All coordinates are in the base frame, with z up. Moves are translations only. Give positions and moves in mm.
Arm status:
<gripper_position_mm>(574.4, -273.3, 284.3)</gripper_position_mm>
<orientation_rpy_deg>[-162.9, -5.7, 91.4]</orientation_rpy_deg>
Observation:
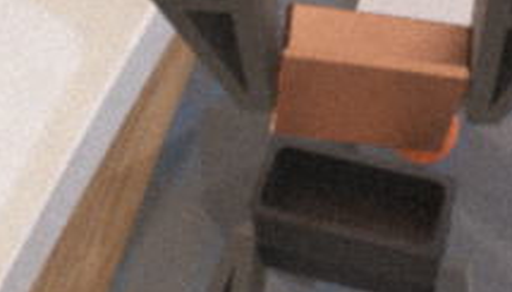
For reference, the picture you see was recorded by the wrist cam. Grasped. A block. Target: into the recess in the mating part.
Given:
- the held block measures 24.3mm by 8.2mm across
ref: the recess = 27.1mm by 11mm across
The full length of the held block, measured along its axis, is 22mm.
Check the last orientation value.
[-162.9, -5.7, 91.4]
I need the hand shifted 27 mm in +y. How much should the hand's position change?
(0.0, 27.0, 0.0)
